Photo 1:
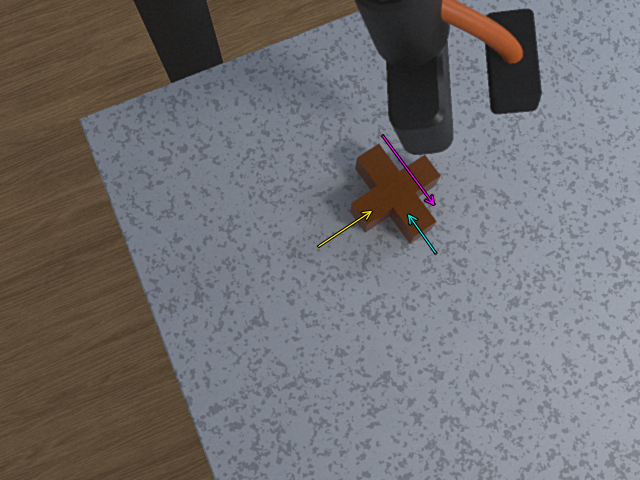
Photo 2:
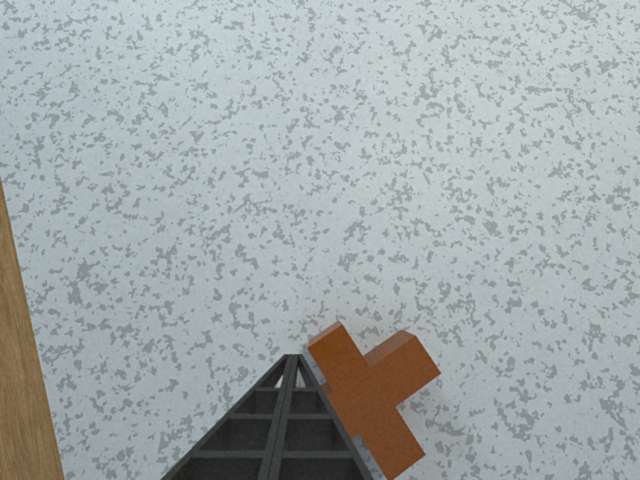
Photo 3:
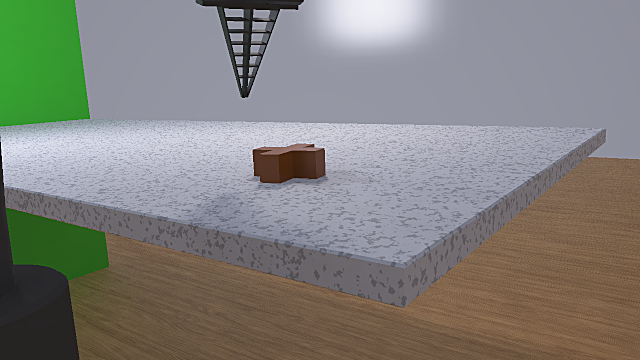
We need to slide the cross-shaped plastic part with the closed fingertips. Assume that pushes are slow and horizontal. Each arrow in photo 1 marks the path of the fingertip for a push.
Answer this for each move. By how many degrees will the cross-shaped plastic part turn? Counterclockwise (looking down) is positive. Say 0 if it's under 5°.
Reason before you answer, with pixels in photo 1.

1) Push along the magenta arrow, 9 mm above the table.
Center of mass: [394, 194]
Path: [382, 135] to [433, 204]
Looking along the push, its line passes 28 mm left of the center of mass.
Pushing on the left turns it clockwise.
Answer: -40
